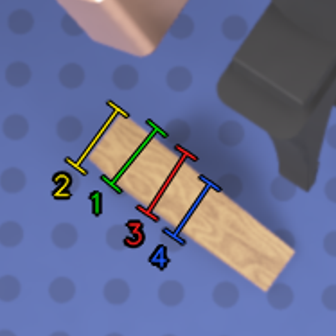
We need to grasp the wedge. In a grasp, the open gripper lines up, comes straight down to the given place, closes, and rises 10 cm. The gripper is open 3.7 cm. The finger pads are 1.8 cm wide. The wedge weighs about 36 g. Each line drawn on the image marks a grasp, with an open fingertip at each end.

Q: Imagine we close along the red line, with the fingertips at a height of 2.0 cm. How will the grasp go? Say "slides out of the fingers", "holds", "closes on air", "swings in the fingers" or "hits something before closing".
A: holds
